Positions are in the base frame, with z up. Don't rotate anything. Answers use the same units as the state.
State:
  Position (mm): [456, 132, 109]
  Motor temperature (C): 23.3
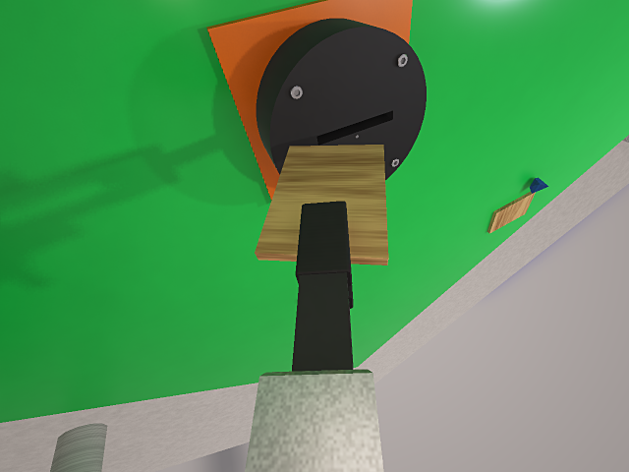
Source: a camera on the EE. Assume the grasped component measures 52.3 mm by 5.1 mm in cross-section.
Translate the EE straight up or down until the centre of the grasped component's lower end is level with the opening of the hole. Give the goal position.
[456, 132, 90]

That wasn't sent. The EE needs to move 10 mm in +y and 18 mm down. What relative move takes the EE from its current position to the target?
[0, 10, -18]
